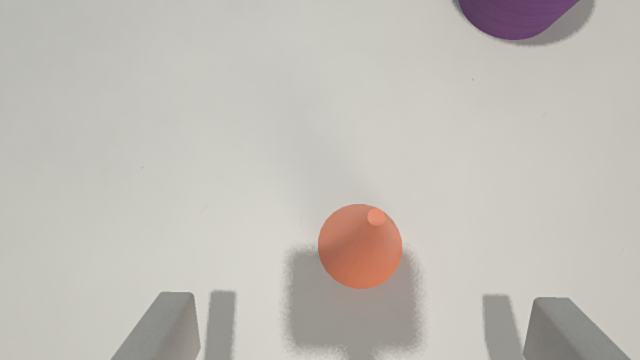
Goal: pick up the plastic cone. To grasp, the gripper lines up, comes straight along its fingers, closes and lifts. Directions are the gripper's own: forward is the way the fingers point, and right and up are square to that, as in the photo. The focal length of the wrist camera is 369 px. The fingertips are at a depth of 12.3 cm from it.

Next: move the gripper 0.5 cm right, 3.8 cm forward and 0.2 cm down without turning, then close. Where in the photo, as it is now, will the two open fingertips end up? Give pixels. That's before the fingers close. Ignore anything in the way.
(239, 267) and (493, 270)

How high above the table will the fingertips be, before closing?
1.4 cm

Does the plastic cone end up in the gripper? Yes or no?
Yes

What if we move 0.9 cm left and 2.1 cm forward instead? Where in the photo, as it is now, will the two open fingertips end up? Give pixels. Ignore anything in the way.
(193, 284) and (474, 288)

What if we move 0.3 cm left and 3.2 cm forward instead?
(216, 270) and (480, 273)

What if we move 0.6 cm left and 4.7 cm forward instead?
(220, 253) and (460, 255)

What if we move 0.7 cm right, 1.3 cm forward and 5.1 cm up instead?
(217, 165) and (555, 166)

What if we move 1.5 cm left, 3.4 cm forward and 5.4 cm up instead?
(176, 143) and (464, 144)
